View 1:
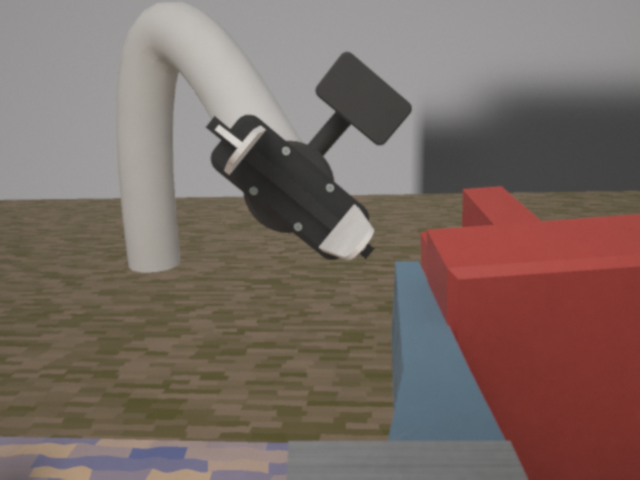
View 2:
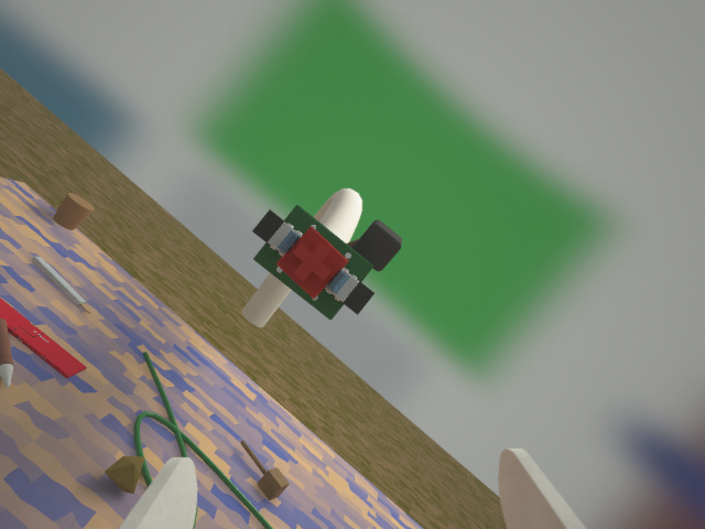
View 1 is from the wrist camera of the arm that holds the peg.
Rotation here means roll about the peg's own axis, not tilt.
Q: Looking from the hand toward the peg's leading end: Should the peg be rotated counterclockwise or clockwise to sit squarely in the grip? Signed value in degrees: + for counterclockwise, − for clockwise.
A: -5
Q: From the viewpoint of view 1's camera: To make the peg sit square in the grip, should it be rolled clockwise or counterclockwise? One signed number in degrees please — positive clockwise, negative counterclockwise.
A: 5
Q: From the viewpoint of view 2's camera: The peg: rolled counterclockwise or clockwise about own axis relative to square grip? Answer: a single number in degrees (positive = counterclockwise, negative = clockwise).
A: -5
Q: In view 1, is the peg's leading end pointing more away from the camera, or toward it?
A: away
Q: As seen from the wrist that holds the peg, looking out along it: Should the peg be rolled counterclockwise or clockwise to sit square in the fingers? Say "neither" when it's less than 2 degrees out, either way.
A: clockwise
